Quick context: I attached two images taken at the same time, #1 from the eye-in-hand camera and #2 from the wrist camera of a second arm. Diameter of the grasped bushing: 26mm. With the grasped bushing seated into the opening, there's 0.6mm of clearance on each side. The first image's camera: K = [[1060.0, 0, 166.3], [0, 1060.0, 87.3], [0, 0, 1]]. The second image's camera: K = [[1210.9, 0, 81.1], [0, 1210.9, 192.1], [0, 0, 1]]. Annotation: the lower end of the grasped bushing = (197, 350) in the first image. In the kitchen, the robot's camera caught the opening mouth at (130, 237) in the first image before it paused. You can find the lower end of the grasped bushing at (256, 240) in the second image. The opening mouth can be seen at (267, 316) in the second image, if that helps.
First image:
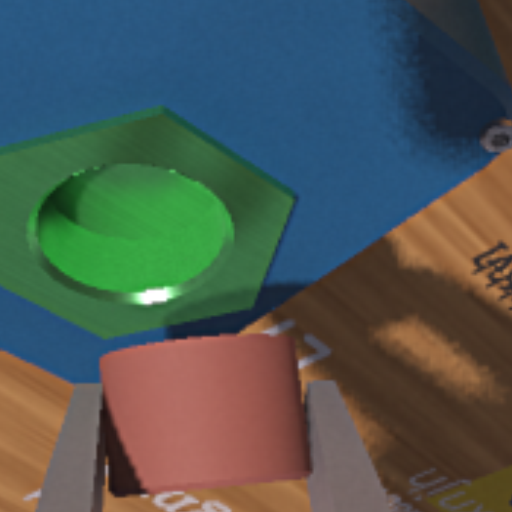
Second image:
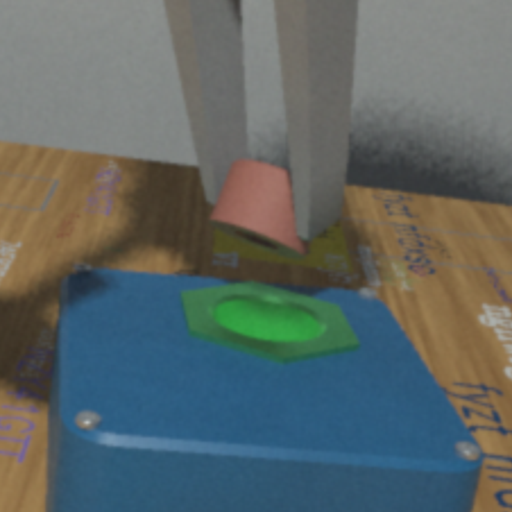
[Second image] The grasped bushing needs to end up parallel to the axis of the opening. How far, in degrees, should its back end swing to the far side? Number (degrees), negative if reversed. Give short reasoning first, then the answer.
If it were straight, the grasped bushing would be seen about 72° from end-on
It's seen about 98° from end-on
Its back end leans 98 - 72 = 26° to the far side, so its leading end points to the near side
=> -26
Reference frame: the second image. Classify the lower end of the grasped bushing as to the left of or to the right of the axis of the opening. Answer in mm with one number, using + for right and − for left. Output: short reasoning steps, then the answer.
Leading end at (256, 240), opening at (267, 316)
Gap along the axis ≈ 16.9 mm
Pushed straight in, it lands at (247, 301)
Its miss has a component of 21.7 px left
Scale that way ≈ 3.98 px/mm
Offset = 21.7 / 3.98 = 5.5 mm
=> -5.5
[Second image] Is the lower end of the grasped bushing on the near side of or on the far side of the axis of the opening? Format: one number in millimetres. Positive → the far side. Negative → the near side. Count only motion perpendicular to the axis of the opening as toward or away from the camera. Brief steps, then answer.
The second image: leading end at (256, 240), opening at (267, 316)
The first image: leading end at (197, 350), opening at (130, 237)
Let g be the gap along the axis, d the offset away from the second image's camera, and s the offset to the right in the second image
s ≈ -5.4 mm
In the second image it looks 18.7 mm out along the axis: 0.93 g + 0.37 d = 18.7
In the first image it looks 9.3 mm across the axis (right is positive): 0.64 d - 0.77 s = 9.3
Solving: g = 16.9 mm, d = 8.0 mm
=> 8.0
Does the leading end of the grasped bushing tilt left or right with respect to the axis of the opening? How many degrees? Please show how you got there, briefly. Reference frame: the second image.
Leading end at (256, 240)
10 mm back along its center line: (270, 203)
If it were straight, that would be at (262, 202)
The difference has a component of 8.6 px right
At about 4.0 px/mm, that's 8.6 / 4.0 = 2.2 mm
Its back end leans asin(2.2 / 10) = 13° that way, so its leading end points left
=> 13° left
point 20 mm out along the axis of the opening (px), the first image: (126, 355)
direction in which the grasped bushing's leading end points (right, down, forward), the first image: [-0.09, -0.93, 0.35]
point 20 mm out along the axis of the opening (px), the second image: (278, 241)
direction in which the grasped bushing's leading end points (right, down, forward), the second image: [-0.38, 0.92, -0.13]
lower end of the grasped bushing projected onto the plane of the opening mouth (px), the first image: (194, 252)
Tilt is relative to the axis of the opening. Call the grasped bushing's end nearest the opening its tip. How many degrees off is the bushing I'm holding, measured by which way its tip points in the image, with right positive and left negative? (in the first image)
-6°
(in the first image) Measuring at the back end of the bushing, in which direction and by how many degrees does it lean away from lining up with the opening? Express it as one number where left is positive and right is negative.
-6°
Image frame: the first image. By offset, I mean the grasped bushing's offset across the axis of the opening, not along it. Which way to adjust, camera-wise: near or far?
Near.
